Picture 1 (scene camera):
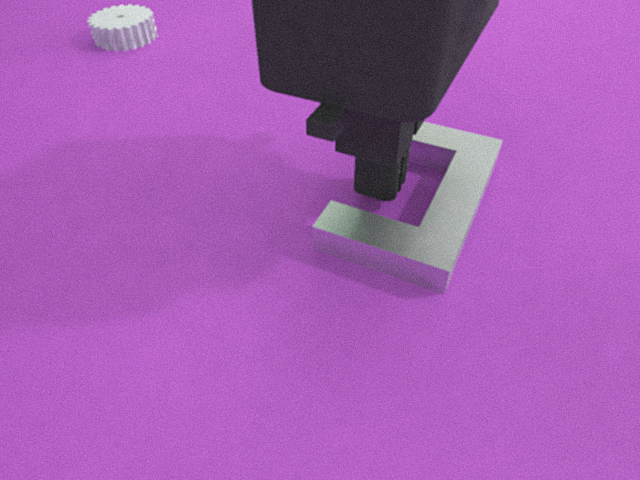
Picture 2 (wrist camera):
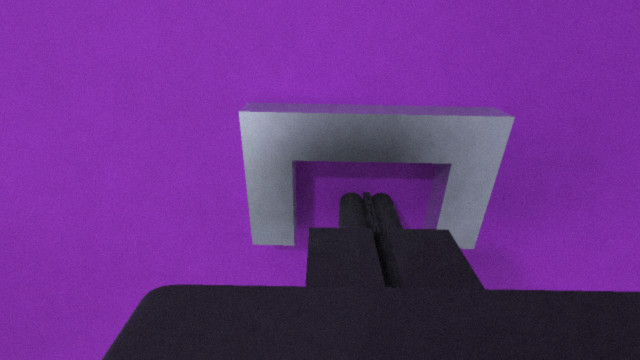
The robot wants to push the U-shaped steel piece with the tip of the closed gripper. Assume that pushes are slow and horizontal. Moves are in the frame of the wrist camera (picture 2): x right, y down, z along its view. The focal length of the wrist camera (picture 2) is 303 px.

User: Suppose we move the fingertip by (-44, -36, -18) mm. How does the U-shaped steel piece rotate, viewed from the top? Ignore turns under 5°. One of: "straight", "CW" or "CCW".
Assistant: CW
